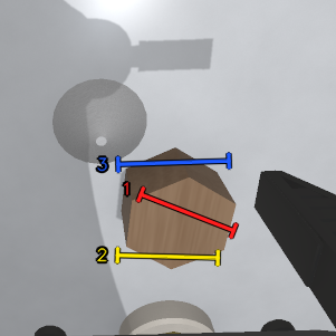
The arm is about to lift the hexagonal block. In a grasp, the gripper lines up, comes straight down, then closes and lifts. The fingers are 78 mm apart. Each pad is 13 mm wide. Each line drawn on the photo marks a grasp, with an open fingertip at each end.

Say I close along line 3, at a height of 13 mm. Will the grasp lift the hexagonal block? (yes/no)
no
